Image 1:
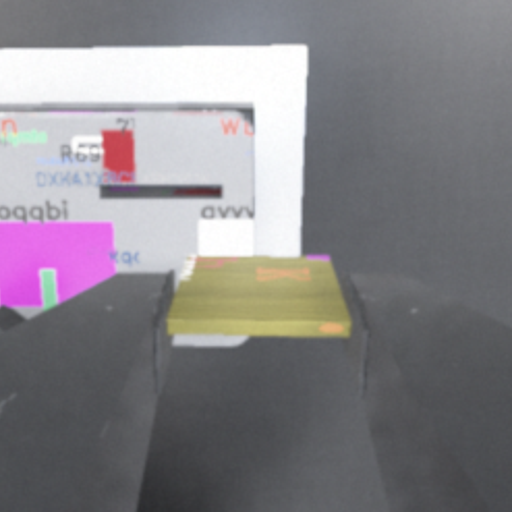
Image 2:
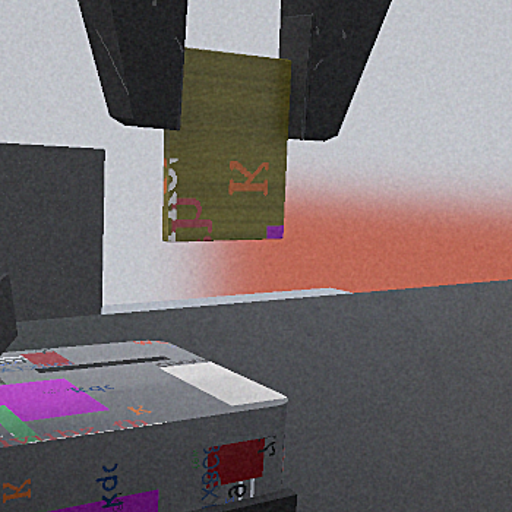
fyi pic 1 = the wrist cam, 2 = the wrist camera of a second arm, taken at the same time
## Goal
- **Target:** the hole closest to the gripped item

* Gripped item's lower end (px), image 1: [257, 260]
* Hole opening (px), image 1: [160, 192]
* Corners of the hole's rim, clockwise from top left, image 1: [98, 184], [223, 184], [223, 199], [99, 199]
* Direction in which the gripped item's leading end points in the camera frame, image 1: [0.07, -0.34, 0.94]
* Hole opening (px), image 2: [105, 364]
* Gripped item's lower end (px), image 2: [225, 240]
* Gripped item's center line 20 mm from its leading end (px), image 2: [228, 125]
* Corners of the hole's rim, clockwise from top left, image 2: [33, 369], [164, 356], [171, 359], [39, 373]
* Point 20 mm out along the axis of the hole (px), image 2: [107, 252]
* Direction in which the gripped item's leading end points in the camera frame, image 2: [-0.05, 0.98, 0.20]
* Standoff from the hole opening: 23 mm
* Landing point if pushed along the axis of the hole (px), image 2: [219, 364]
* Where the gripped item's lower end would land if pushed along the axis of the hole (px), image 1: [255, 229]
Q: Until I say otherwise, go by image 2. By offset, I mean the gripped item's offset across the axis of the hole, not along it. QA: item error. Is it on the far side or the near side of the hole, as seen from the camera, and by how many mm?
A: Far side, 2 mm
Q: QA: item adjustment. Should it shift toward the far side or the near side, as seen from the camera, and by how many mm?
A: Near side, 2 mm
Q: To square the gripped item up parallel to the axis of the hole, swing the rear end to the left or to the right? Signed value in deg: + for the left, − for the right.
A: -1
